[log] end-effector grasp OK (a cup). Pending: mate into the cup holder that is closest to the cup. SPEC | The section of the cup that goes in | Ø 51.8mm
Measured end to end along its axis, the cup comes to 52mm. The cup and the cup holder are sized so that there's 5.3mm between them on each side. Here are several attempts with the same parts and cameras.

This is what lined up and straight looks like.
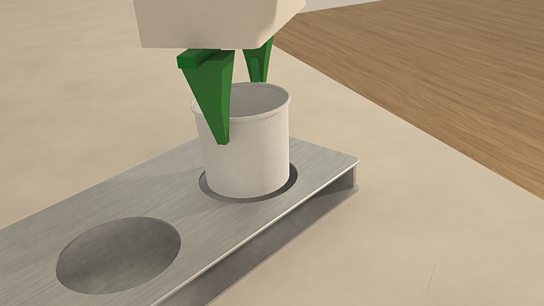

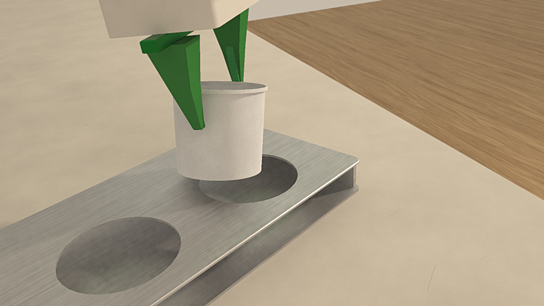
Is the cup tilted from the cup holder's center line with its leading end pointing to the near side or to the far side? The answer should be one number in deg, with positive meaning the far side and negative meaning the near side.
-13

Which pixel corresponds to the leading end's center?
(219,169)

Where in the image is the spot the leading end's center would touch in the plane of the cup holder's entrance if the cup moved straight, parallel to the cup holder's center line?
(220,178)

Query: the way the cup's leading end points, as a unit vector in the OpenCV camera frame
[-0.02, 0.97, 0.23]

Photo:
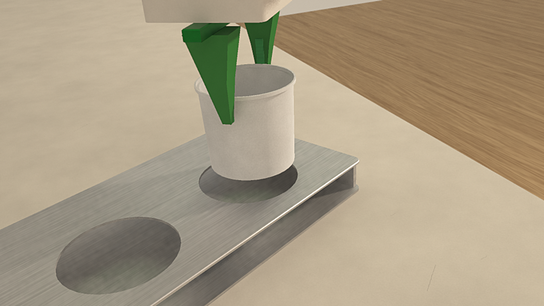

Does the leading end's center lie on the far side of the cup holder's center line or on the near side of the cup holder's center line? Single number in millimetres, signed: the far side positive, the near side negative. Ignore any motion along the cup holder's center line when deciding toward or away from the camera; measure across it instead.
0.7

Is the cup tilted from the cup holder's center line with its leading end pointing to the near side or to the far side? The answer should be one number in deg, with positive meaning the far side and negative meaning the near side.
0

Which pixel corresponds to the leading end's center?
(252,159)

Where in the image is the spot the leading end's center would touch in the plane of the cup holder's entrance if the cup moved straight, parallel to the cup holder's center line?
(254,175)

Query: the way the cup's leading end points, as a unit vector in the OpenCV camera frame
[0.07, 0.89, 0.45]

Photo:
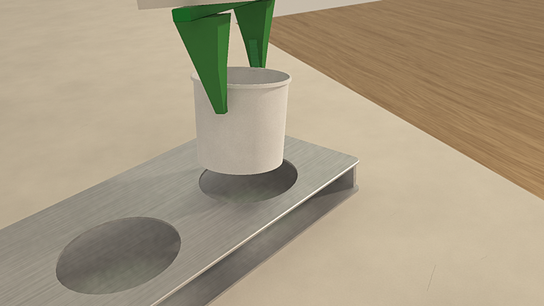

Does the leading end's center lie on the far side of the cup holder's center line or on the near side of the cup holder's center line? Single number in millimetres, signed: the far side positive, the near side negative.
-1.5

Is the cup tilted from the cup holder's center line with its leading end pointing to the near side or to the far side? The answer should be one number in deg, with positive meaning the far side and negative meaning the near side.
-7

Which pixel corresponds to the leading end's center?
(240,159)

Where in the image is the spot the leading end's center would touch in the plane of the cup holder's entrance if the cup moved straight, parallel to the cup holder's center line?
(242,178)

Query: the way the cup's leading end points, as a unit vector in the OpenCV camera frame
[-0.03, 0.94, 0.33]

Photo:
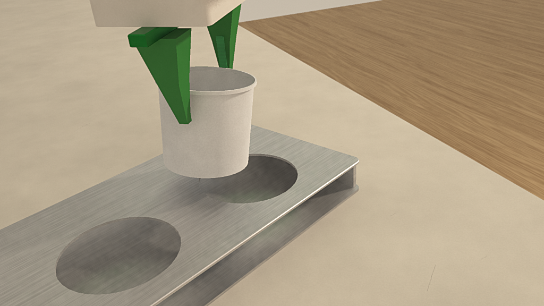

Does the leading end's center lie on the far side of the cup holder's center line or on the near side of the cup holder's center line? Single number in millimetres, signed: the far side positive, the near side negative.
3.6

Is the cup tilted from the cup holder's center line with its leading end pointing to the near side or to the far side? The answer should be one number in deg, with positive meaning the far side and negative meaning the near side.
-4

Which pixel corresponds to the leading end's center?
(206,160)

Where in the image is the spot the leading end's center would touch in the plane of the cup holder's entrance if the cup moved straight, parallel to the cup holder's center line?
(208,178)

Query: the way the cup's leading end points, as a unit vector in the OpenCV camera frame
[-0.05, 0.92, 0.38]
